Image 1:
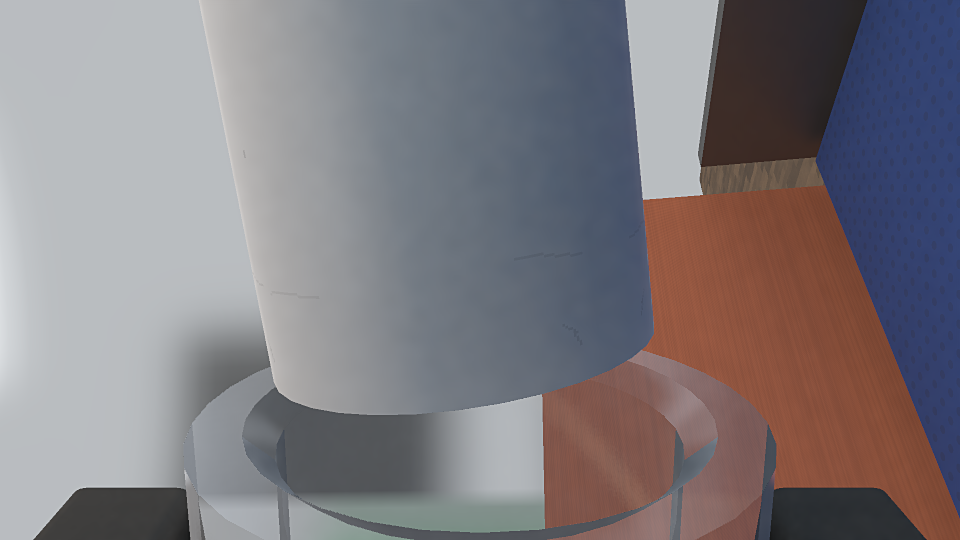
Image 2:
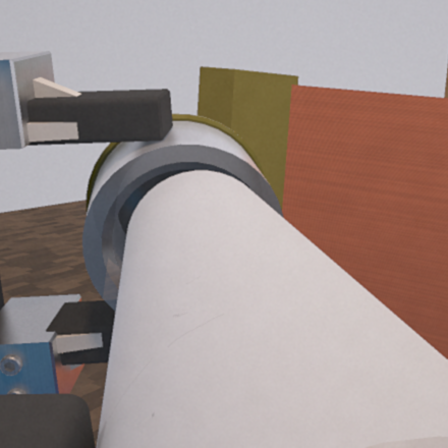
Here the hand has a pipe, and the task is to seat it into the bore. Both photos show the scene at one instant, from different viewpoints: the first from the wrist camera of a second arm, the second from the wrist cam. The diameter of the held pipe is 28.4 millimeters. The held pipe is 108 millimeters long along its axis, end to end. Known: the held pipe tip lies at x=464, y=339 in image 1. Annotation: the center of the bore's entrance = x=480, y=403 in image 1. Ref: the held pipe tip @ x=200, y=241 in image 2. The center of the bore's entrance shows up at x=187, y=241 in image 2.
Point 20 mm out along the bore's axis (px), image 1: x=480, y=129
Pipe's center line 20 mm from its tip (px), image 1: x=426, y=71
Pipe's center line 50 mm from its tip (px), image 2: x=232, y=323
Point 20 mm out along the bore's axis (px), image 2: x=195, y=279
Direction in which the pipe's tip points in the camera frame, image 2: [-0.26, -0.11, 0.96]
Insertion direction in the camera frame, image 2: [-0.26, -0.24, 0.94]
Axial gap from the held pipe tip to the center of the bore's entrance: 4 mm
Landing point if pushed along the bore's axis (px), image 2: x=199, y=234
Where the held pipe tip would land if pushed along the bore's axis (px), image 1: x=464, y=392

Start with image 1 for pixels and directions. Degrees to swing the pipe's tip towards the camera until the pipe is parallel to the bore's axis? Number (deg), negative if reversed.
0

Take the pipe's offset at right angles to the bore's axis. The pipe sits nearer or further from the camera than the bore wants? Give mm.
Further, 2 mm.

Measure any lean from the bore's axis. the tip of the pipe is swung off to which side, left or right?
right

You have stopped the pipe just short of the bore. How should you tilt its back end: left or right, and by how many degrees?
Right, 8°

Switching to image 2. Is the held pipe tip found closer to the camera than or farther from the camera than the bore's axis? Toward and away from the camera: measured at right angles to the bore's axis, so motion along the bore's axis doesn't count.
Closer

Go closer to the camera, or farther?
Farther.
